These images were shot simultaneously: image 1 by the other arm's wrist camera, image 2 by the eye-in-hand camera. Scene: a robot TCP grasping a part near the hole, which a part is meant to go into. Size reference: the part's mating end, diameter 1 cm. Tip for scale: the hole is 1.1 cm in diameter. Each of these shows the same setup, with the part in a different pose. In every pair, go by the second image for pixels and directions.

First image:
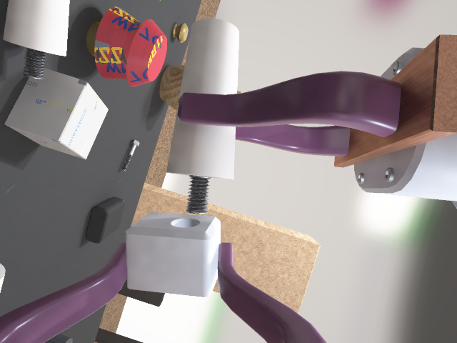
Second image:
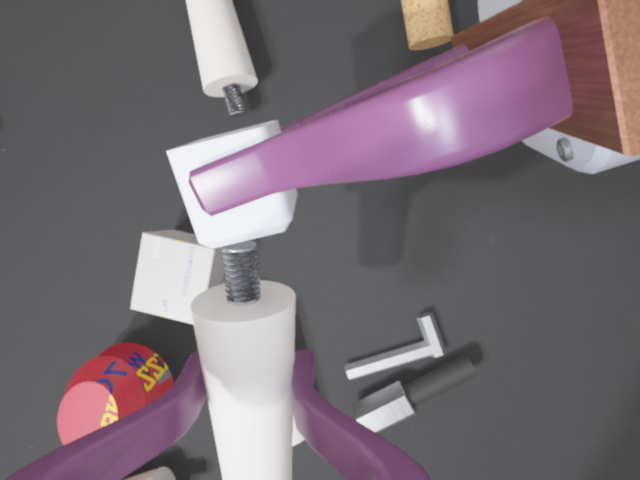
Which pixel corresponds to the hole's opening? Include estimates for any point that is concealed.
(258, 227)
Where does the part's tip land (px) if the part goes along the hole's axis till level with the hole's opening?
(236, 235)
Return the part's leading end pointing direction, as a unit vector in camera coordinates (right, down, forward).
[-0.03, -0.96, -0.27]
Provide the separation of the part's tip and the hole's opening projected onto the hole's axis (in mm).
3

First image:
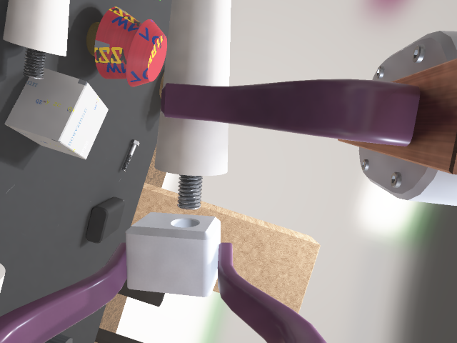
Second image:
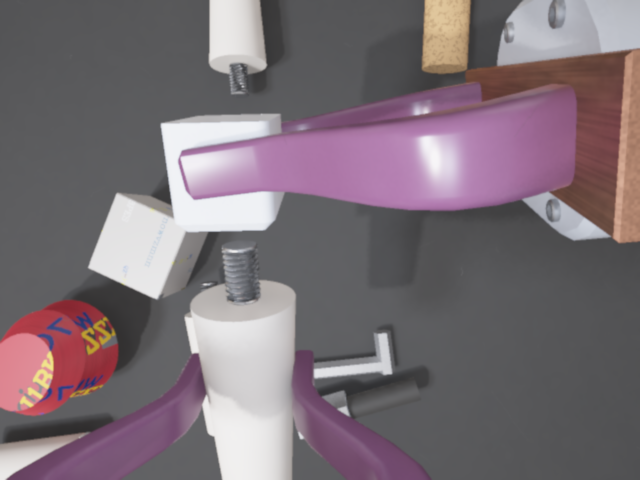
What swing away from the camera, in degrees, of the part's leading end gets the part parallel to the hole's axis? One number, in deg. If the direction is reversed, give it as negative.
-4
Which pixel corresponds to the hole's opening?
(238, 218)
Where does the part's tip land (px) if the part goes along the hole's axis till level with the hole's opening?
(237, 220)
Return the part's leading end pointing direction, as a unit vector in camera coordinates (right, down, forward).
[-0.03, -0.96, -0.27]
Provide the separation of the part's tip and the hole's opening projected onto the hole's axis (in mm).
7

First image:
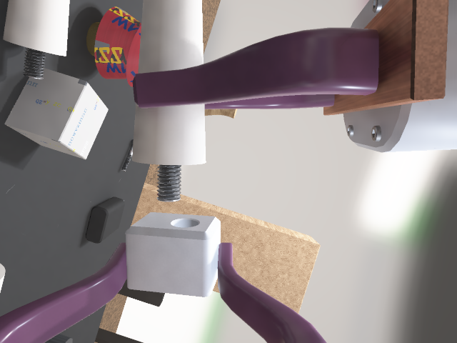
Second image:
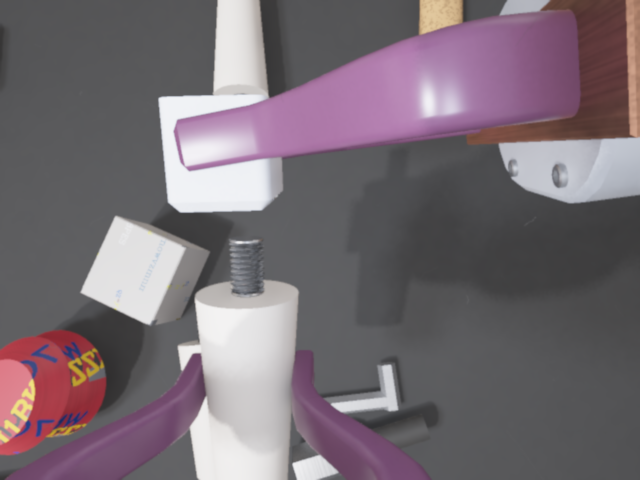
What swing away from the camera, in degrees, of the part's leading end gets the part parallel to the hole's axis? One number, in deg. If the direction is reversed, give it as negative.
-1
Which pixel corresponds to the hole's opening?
(234, 206)
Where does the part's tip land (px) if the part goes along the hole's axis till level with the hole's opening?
(244, 203)
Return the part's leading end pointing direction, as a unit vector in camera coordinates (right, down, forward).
[0.00, -0.99, -0.16]
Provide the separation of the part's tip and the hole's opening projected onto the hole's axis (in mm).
10

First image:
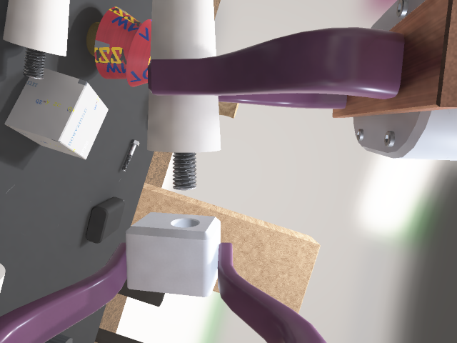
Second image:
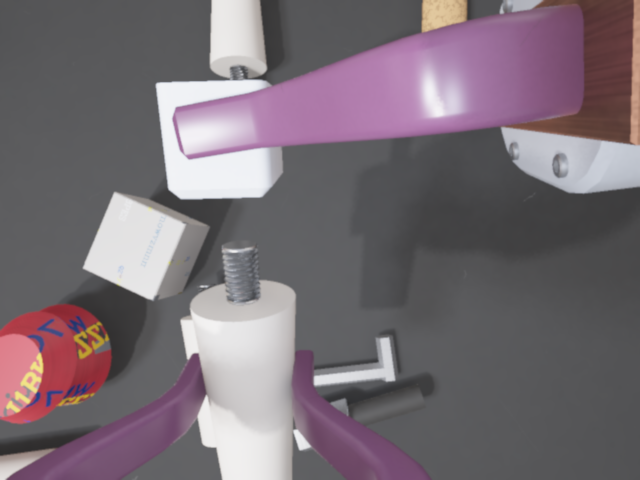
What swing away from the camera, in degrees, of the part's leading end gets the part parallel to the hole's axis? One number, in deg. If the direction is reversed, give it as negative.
0
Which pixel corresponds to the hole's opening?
(235, 190)
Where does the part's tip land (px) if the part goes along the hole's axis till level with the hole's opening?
(235, 190)
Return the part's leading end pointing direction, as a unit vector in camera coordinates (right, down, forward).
[-0.03, -0.96, -0.27]
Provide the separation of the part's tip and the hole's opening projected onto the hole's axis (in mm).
15

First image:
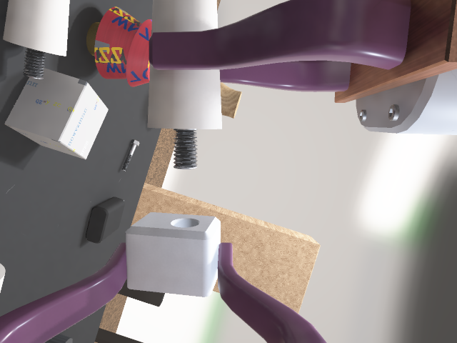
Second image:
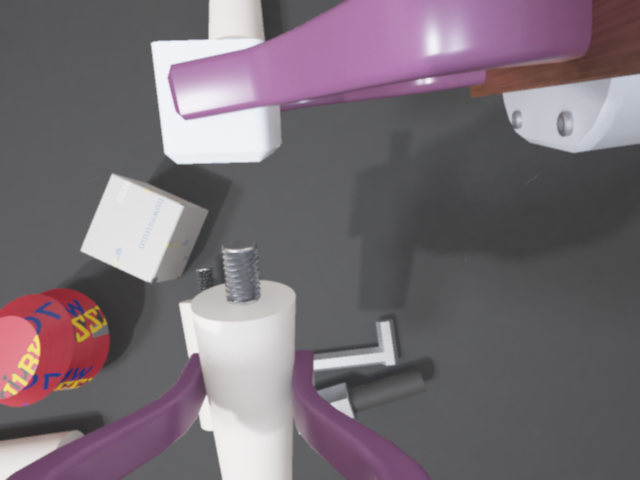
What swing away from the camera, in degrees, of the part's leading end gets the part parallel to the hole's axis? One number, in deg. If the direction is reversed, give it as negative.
0
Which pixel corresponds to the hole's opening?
(232, 158)
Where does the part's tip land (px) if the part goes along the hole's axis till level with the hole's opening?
(232, 158)
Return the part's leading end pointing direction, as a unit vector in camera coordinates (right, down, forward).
[-0.03, -0.96, -0.27]
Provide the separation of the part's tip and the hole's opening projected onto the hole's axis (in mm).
23
